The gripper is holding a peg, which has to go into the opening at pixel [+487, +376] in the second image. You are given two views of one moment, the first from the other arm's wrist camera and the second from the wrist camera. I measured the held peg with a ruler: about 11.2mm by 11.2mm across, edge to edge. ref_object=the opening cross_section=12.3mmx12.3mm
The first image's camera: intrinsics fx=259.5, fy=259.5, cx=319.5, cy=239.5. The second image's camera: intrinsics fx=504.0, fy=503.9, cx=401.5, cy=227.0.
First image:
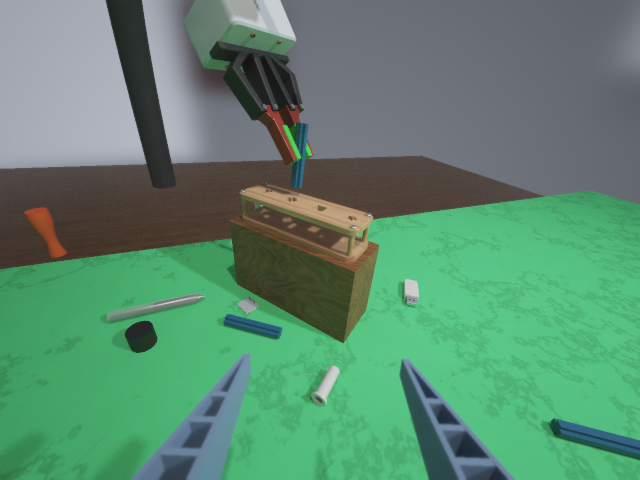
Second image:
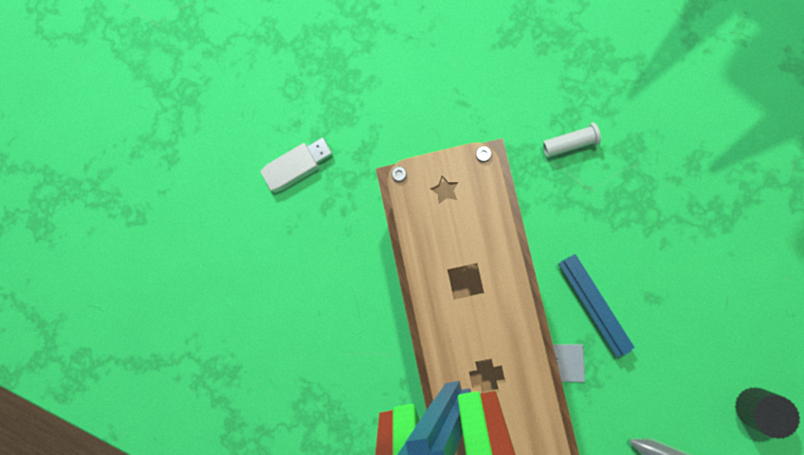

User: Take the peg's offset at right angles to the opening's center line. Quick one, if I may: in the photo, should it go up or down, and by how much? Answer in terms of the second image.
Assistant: Up, 5.5 mm
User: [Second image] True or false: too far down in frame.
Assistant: True
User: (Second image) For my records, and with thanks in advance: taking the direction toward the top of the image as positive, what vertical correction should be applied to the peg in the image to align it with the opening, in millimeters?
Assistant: +5.5 mm
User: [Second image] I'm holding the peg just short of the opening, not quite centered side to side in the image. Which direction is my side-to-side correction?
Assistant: Rightward.
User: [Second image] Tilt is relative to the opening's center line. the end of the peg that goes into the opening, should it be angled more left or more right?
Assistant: left
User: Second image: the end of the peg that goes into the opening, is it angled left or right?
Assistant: right
